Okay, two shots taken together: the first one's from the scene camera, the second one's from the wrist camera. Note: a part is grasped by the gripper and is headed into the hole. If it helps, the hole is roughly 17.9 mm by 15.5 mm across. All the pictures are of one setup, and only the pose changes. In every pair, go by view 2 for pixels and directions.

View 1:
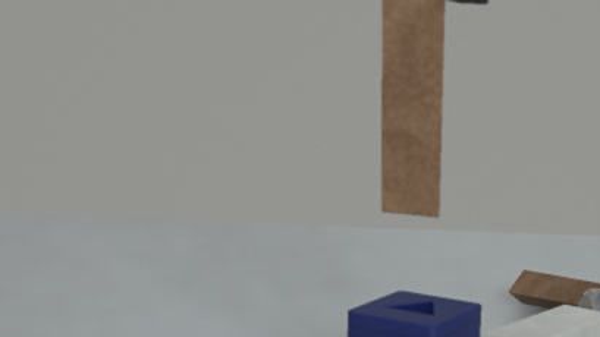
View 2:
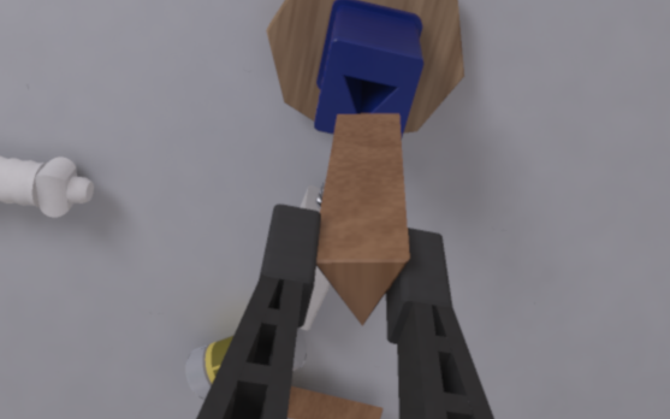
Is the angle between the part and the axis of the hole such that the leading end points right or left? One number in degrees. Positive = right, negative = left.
0.7

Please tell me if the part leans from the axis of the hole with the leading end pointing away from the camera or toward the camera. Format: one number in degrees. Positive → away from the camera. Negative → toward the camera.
4.9

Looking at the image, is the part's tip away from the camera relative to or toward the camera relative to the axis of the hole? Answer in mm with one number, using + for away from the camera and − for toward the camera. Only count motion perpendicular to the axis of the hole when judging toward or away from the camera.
-3

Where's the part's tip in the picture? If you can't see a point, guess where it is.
(368, 130)

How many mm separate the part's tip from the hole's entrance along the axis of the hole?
30 mm

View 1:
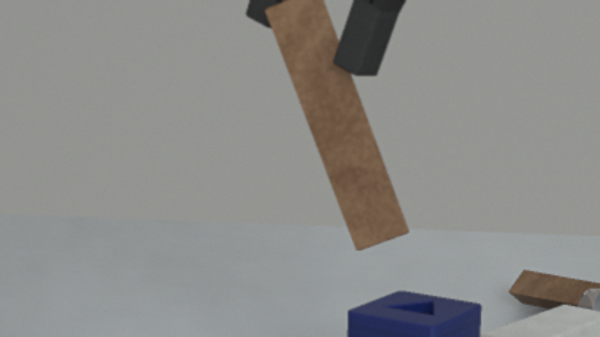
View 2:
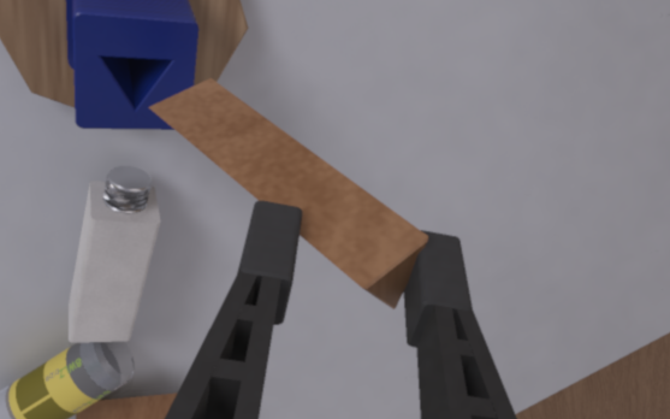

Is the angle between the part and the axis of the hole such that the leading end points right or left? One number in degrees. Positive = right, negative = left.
-24.1

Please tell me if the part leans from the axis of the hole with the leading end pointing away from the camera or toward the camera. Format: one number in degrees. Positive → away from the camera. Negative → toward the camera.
-3.9

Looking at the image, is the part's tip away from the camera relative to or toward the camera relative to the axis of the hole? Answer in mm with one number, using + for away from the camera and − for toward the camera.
0

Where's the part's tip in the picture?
(183, 108)

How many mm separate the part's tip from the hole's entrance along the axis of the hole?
20 mm

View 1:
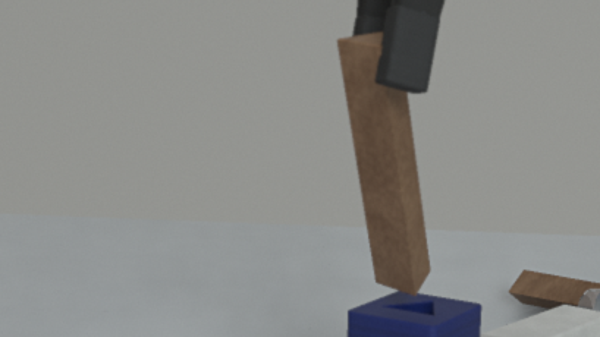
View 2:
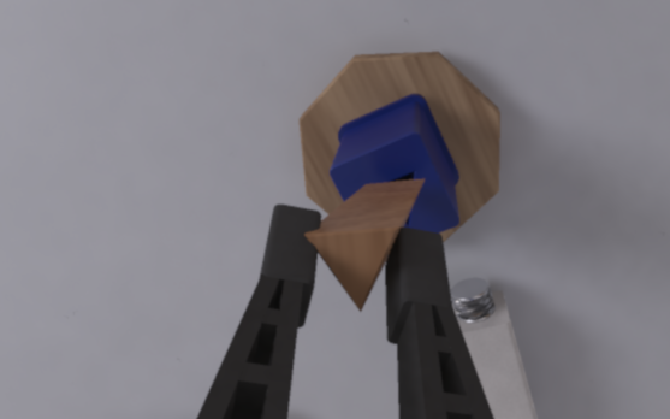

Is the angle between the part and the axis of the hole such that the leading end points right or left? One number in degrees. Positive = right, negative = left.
5.3

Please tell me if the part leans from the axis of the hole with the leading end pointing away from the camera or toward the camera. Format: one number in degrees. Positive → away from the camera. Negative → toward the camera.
13.9

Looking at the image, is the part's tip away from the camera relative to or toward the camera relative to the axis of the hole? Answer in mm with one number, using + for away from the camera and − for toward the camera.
-3

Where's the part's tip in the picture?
(397, 198)

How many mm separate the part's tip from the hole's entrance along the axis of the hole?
7 mm
